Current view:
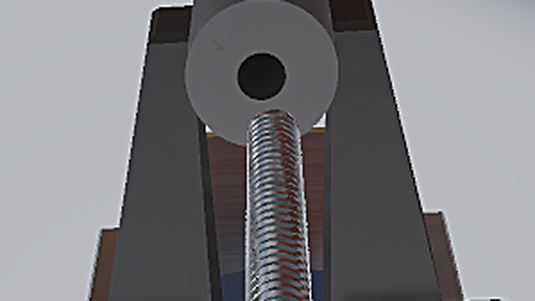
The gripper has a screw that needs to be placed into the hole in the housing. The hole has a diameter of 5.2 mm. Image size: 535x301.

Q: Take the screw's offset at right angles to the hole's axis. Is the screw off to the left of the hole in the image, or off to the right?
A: It's off to the right.
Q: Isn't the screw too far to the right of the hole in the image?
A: Yes
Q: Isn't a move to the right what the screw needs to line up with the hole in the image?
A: No
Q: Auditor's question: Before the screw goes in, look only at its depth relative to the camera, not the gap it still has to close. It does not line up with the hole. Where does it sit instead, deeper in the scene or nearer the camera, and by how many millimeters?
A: Nearer the camera, 1.2 mm
